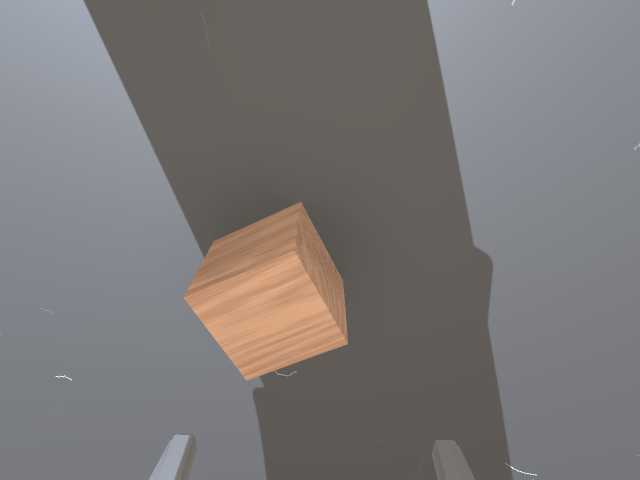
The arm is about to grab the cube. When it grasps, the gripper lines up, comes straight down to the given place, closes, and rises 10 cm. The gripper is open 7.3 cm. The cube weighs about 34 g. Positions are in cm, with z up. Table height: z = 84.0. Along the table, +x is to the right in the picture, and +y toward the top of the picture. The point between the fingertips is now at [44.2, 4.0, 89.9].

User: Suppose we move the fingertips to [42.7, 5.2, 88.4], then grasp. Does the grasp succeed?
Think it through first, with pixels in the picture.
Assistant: Open fingertips: [158, 377] and [381, 382]
Their height above the table: 4.4 cm
Way in: clear.
Between the pads: nothing. They close 0.6 cm short of it.
Answer: No.
